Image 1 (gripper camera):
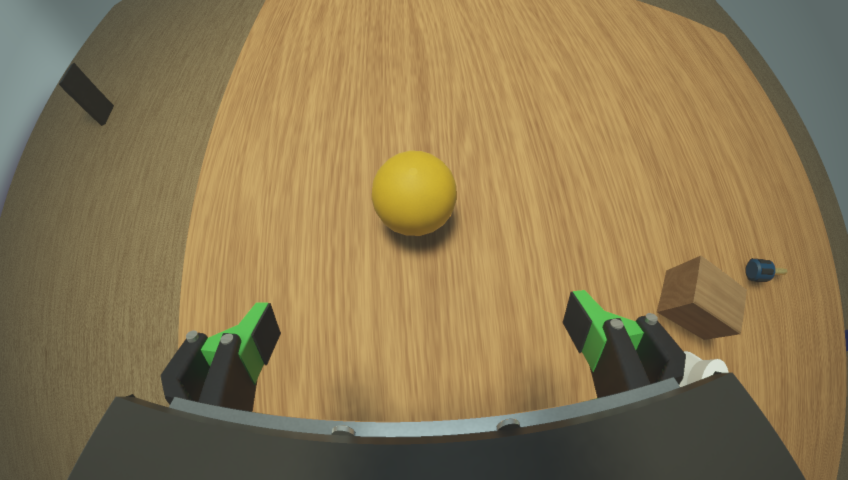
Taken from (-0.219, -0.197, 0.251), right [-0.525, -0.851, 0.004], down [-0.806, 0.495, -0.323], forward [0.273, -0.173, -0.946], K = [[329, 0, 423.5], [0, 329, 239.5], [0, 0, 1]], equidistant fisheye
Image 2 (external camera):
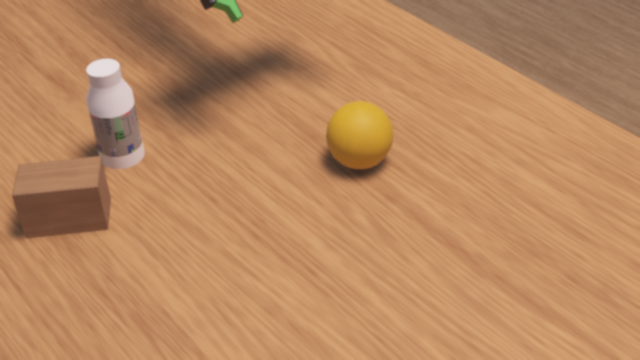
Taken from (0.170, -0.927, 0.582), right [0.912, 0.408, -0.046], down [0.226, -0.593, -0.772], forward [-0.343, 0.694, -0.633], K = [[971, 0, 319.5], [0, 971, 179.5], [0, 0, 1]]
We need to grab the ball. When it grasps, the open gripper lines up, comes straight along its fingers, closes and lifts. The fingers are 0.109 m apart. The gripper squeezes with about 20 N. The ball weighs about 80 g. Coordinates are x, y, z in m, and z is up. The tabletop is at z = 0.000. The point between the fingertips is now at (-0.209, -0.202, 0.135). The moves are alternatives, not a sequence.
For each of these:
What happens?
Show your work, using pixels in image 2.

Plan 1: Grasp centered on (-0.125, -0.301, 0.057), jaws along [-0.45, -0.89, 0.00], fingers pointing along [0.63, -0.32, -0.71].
Open fingertips: (284, 169) and (377, 118)
Their height above the table: 0.057 m
Way in: a finger hits the ball at (366, 106).
Answer: A finger hits the ball on the way in.

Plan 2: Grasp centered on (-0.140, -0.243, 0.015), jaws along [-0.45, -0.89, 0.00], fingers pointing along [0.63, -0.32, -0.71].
Open fingertips: (299, 164) and (385, 117)
Their height above the table: 0.015 m
Way in: clear.
The fingers overlap it by 0.022 m from their tips.
They meet a corner or a slope.
That's too steep for friction to hold.
Answer: It slips out as the fingers close.
